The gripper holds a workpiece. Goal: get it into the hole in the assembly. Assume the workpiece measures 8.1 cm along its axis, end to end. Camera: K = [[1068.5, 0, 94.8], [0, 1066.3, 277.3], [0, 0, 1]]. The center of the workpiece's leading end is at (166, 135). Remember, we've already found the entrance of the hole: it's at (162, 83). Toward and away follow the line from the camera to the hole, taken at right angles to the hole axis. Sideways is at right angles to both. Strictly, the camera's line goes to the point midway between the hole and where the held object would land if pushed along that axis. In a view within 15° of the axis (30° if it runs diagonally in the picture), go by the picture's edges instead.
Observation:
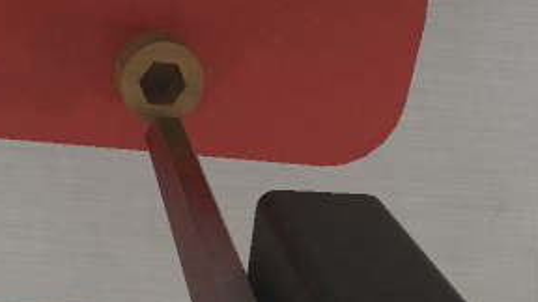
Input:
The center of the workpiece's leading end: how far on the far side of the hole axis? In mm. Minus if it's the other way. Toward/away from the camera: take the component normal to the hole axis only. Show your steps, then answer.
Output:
Tip at (166, 135), hole at (162, 83)
Gap along the axis ≈ 1.3 mm
Pushed straight in, it lands at (165, 132)
Its miss has a component of 43.1 px farther from the camera
Scale that way ≈ 6.16 px/mm
Offset = 43.1 / 6.16 = 7.0 mm
Answer: 7.0
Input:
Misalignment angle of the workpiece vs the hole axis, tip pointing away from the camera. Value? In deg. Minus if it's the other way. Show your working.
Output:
If it were straight, the workpiece would be seen about 19° from end-on
It's seen about 17° from end-on
Its back end leans 19 - 17 = 2° closer to the camera, so its tip points farther from the camera
Answer: 2
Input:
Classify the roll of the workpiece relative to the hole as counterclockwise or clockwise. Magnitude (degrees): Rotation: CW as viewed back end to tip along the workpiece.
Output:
counterclockwise, 3°
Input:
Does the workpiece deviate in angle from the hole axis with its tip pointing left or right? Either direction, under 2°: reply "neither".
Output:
right
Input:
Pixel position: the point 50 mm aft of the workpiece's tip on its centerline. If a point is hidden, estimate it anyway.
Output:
(209, 256)
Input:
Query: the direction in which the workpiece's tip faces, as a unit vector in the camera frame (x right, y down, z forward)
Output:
[-0.04, -0.40, 0.92]
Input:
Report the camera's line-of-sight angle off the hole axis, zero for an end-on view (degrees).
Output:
16°
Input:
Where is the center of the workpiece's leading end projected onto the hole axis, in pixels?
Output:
(164, 85)
